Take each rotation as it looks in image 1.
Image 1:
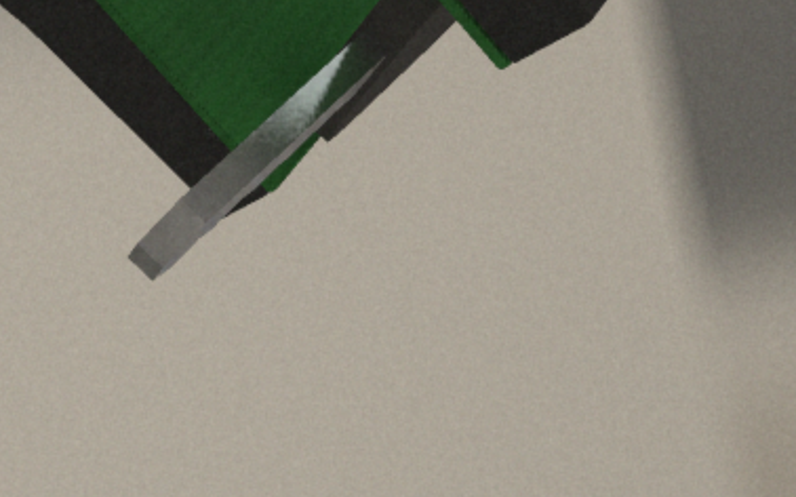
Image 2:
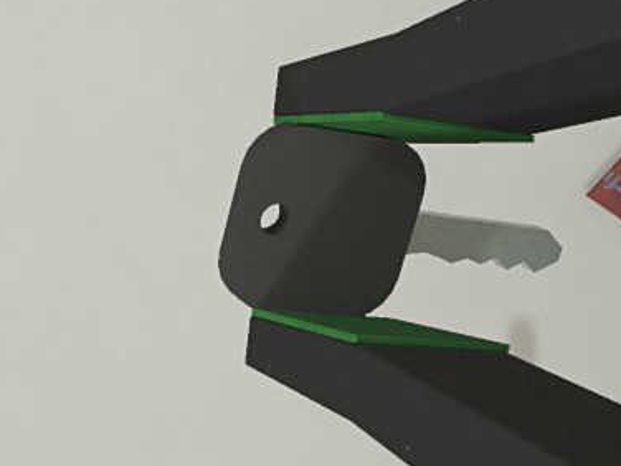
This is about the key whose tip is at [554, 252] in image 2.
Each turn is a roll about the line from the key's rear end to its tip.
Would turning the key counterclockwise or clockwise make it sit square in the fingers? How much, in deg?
clockwise, 14°
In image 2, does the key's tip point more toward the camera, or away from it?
away
